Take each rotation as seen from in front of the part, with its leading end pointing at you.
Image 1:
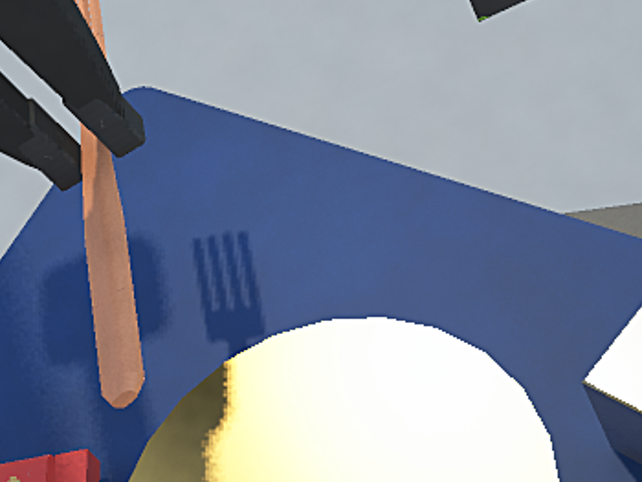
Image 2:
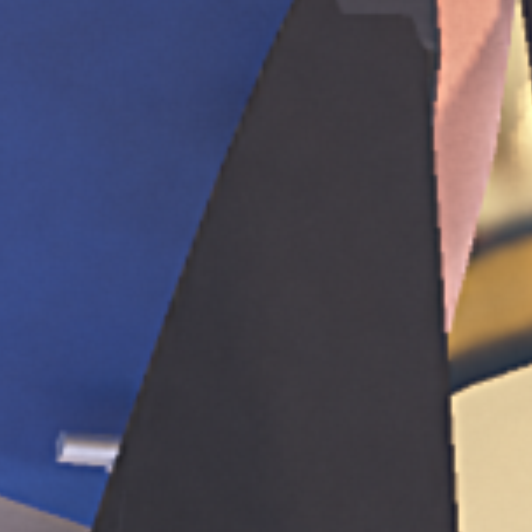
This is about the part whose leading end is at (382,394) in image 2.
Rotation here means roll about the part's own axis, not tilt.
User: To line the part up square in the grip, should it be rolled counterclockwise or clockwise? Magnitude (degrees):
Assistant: 22° clockwise

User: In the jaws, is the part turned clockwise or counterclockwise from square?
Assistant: Counterclockwise
